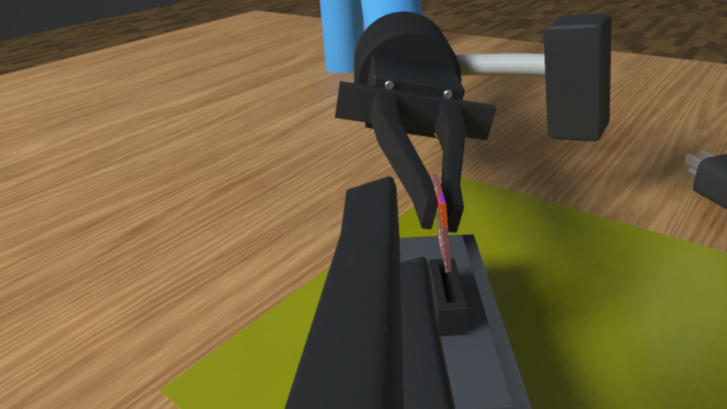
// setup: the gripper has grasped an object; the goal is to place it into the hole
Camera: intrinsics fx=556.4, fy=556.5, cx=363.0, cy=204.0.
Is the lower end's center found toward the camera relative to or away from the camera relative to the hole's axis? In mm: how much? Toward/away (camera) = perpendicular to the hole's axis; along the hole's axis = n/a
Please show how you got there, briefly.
Lower end at (444, 255), hole at (446, 282)
Gap along the axis ≈ 7.8 mm
Pushed straight in, it lands at (444, 270)
Its miss has a component of 11.7 px away from the camera
Scale that way ≈ 1.47 px/mm
Offset = 11.7 / 1.47 = 8.0 mm
Final answer: 8.0 mm away
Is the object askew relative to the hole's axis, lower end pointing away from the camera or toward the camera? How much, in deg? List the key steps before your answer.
If it were straight, the object would be seen about 55° from end-on
It's seen about 54° from end-on
Its tail end leans 55 - 54 = 1° toward the camera, so its lower end points away from the camera
Final answer: 1 degree away
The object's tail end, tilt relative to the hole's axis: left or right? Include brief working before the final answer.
Lower end at (444, 255)
30 mm back along its center line: (439, 192)
If it were straight, that would be at (445, 191)
The difference has a component of 6.7 px left
At about 2.6 px/mm, that's 6.7 / 2.6 = 2.6 mm
Its tail end leans asin(2.6 / 30) = 5° that way, so its lower end points right
Final answer: left
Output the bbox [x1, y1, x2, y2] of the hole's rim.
[438, 263, 456, 302]
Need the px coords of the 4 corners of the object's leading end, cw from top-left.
(438, 239), (443, 238), (451, 272), (446, 272)
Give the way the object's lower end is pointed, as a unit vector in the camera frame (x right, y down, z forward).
[0.14, 0.86, 0.50]
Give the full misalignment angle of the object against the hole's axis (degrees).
5
